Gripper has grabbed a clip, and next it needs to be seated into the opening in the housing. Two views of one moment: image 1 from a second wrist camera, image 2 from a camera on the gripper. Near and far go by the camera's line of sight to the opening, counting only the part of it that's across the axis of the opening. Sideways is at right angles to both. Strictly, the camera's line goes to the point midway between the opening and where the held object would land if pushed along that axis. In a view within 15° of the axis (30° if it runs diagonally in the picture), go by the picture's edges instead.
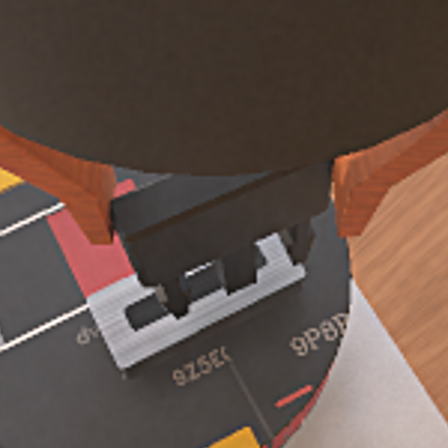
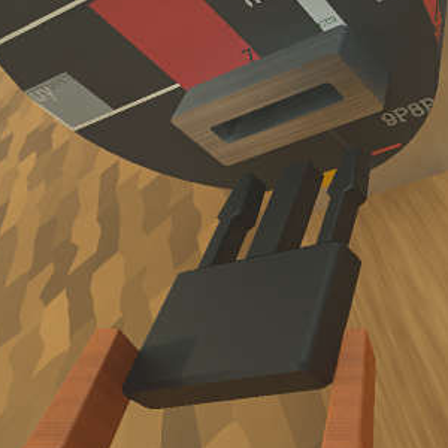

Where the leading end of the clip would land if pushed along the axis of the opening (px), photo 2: (318, 125)
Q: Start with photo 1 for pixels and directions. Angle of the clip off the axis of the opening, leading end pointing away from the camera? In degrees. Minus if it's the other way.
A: 0
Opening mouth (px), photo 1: (196, 286)
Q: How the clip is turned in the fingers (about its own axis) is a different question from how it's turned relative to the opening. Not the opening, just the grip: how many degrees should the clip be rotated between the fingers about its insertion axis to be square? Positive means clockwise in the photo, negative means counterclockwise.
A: 23°
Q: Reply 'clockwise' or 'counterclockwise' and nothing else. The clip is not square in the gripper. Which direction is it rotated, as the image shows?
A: counterclockwise
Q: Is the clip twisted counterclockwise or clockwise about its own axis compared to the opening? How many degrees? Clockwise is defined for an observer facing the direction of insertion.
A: Clockwise, 4 deg
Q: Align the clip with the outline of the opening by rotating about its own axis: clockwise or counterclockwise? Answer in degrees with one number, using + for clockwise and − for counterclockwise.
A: -4
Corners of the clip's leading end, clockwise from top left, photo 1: (164, 296), (295, 238), (308, 260), (175, 320)
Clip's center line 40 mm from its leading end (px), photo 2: (234, 356)
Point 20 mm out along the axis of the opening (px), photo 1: (191, 252)
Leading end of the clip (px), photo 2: (304, 169)
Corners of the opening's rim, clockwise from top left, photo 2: (208, 128), (328, 81), (346, 99), (227, 144)
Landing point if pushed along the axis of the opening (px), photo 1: (237, 299)
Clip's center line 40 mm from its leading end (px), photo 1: (224, 190)
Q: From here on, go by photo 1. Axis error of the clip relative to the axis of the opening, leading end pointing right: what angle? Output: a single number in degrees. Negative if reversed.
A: 3
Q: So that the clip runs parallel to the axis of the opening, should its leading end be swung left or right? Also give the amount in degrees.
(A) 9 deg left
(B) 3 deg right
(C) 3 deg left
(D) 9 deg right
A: C
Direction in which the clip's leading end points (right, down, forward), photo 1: [0.08, 0.40, 0.91]
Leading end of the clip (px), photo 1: (236, 278)
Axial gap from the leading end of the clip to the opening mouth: 13.2 mm
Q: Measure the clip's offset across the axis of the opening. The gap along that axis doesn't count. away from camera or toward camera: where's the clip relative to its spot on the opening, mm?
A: toward camera, 4.3 mm
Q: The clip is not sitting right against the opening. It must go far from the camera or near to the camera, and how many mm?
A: Far from the camera, by 4.3 mm.
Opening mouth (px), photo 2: (275, 114)
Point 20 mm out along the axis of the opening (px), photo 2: (248, 183)
